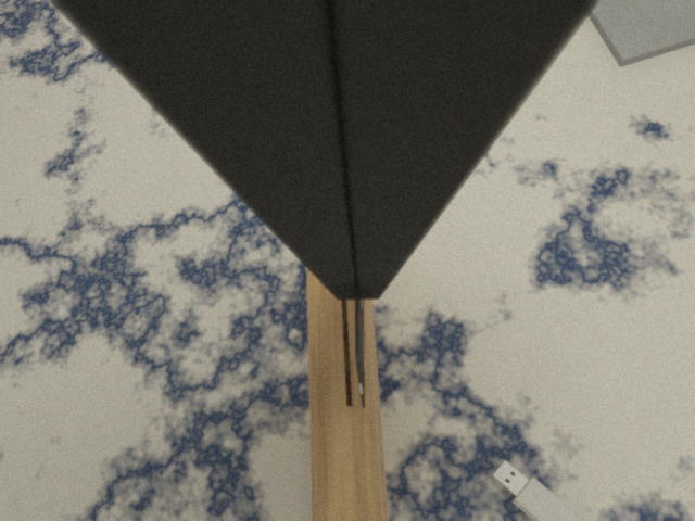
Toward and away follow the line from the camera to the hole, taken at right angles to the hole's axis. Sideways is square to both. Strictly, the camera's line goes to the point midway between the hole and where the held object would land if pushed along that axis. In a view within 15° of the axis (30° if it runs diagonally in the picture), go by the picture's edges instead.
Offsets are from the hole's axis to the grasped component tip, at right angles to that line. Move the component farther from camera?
Yes
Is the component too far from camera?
No
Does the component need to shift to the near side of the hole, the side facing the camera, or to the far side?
far
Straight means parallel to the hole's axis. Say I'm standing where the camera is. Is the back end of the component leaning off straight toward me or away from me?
Toward
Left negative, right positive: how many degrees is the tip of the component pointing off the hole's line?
-4°
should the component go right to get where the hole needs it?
no
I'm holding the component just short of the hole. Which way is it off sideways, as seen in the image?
Right.
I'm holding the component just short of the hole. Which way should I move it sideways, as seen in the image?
Left.
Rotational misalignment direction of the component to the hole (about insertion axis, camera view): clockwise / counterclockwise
clockwise
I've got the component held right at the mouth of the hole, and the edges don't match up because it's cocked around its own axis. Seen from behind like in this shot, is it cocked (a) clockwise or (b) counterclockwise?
a
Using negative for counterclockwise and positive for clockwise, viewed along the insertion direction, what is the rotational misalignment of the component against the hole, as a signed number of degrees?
+3°
